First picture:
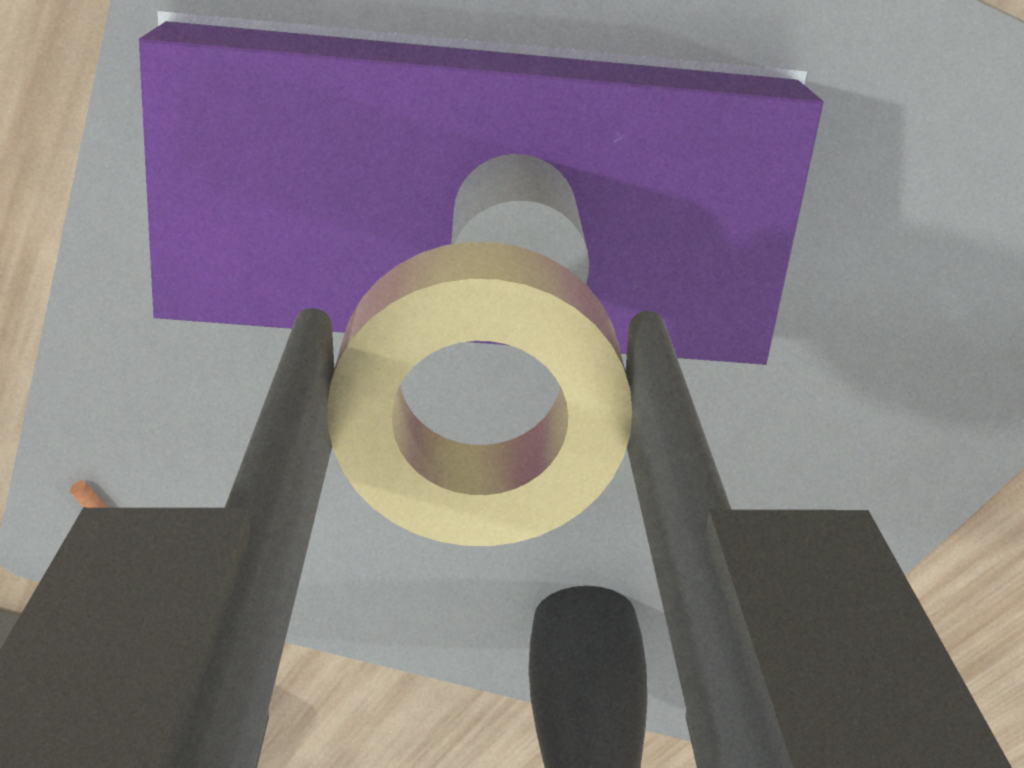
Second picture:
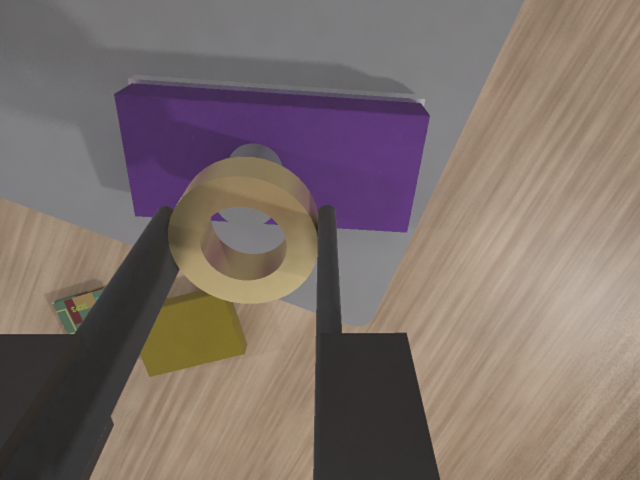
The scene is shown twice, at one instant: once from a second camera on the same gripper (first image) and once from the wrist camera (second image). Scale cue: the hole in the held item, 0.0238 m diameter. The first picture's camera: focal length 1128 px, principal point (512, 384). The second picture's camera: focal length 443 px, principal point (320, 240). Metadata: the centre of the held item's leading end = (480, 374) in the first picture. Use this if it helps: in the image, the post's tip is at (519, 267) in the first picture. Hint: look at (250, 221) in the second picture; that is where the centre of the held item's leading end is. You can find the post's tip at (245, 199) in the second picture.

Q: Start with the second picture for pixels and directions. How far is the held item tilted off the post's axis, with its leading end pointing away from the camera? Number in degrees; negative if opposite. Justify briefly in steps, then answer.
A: If it were straight, the held item would be seen about 30° from end-on
It's seen about 30° from end-on
Its back end leans 30 - 30 = 0°
=> 0
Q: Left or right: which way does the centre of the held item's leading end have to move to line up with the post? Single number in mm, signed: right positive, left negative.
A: -3.7
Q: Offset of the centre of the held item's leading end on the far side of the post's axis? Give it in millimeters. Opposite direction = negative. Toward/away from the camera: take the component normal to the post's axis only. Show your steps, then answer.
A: The second picture: leading end at (250, 221), post at (245, 199)
The first picture: leading end at (480, 374), post at (519, 267)
Let g be the gap along the axis, d the offset away from the second picture's camera, and s the offset to the right in the second picture
s ≈ 3.7 mm
In the second picture it looks 5.5 mm out along the axis: 0.47 g + 0.88 d - 0.02 s = 5.5
In the first picture it looks 14.9 mm out along the axis: 0.36 g - 0.84 d - 0.41 s = 14.9
Solving: g = 26.9 mm, d = -8.0 mm
=> -8.0
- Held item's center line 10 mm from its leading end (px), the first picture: (480, 406)
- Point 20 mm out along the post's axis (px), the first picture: (523, 316)
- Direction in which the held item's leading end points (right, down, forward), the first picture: [-0.02, -0.46, 0.89]
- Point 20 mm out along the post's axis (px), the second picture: (235, 227)
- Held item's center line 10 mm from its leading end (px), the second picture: (245, 238)
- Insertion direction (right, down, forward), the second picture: [0.01, -0.52, 0.85]
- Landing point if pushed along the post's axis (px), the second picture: (261, 183)
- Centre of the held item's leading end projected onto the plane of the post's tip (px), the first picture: (480, 302)
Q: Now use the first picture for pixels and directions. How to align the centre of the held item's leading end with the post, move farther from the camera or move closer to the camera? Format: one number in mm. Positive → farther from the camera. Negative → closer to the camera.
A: -6.0
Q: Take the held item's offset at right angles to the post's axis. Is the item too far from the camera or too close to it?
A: Too far from the camera, by 6.0 mm.
